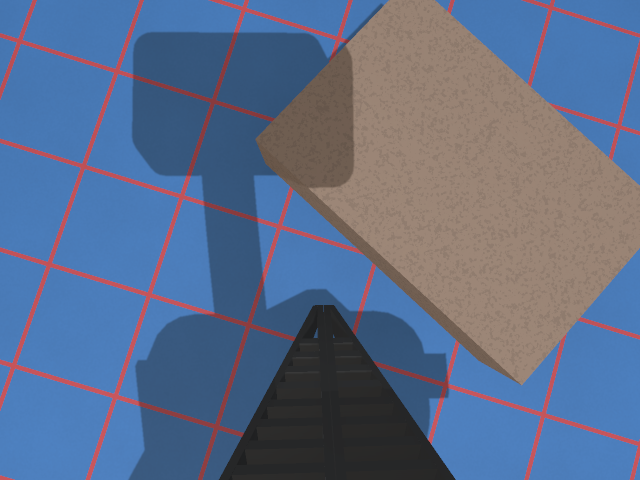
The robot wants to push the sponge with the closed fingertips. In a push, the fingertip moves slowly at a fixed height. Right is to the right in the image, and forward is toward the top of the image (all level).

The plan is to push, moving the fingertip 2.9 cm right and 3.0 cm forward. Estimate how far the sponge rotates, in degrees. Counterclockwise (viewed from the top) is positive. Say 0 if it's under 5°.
0

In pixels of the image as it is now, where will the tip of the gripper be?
(420, 211)

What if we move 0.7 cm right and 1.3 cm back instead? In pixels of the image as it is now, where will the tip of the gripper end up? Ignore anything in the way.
(347, 357)
